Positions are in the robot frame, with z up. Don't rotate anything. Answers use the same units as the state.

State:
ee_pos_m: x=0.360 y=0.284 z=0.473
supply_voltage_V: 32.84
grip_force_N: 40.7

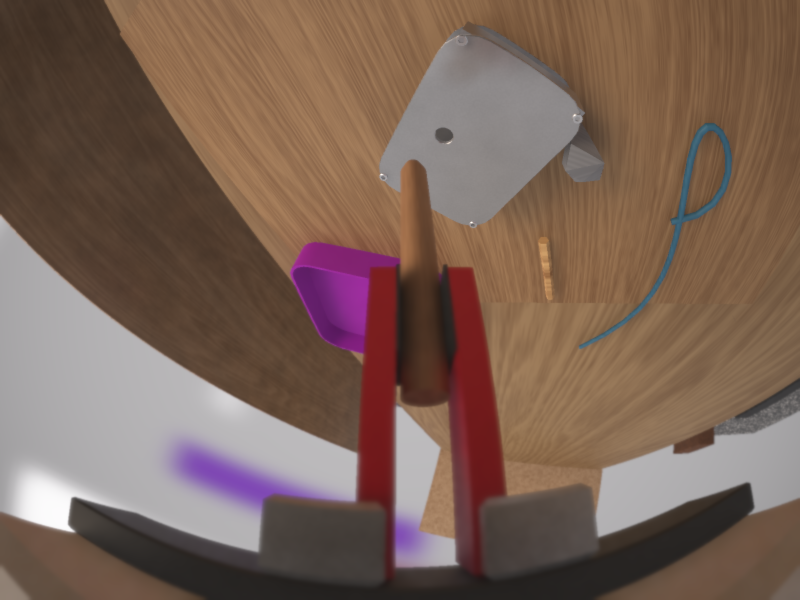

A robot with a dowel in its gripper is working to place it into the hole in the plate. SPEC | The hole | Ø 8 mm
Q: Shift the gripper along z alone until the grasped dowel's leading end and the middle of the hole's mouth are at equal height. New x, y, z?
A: x=0.360 y=0.284 z=0.428
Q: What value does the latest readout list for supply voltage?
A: 32.84 V
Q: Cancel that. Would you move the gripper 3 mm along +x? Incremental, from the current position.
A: x=0.003 y=0.000 z=0.000
